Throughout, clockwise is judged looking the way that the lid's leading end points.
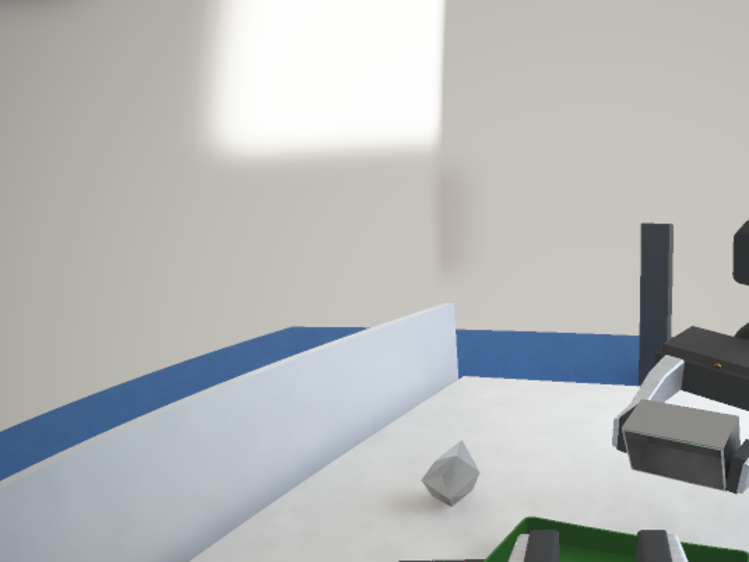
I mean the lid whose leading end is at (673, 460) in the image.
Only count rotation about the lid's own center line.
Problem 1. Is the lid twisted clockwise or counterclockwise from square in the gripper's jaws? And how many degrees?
clockwise, 7°
